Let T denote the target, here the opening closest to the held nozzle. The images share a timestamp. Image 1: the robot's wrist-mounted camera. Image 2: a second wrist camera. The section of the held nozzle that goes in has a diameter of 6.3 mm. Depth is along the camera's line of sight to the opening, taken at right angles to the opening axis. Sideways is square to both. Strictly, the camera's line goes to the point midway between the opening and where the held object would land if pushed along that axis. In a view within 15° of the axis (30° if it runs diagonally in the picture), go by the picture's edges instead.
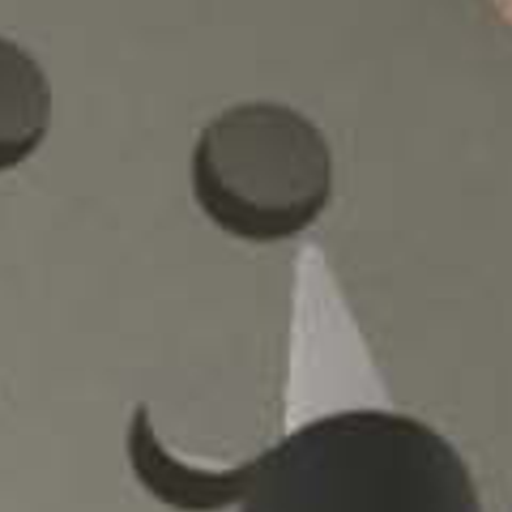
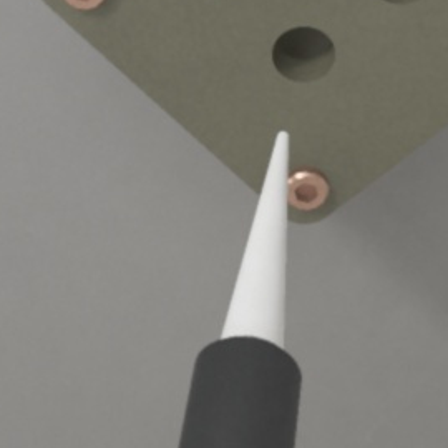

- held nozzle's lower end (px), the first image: [310, 256]
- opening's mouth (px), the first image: [262, 171]
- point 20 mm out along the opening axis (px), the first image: [205, 303]
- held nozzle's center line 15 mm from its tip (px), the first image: [330, 369]
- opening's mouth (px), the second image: [303, 54]
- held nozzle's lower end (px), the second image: [283, 136]
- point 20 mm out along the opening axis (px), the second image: [307, 150]
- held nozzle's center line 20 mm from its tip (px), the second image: [262, 273]
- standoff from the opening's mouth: 12.5 mm
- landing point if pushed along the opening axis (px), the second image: [282, 78]
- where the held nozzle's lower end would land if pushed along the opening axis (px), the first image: [337, 177]

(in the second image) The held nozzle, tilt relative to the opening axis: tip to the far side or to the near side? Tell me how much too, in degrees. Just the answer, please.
8 degrees to the near side

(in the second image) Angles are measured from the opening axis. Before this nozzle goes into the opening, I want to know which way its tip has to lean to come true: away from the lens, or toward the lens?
Away from the lens

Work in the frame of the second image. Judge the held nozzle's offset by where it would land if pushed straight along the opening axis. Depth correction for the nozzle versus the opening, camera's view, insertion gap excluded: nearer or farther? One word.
nearer

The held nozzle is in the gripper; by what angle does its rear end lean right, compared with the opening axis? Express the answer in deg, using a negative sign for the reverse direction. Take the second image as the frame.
-6

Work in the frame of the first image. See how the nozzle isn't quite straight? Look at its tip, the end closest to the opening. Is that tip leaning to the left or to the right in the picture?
Left

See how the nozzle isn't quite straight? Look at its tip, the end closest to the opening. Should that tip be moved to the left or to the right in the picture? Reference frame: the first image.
Right
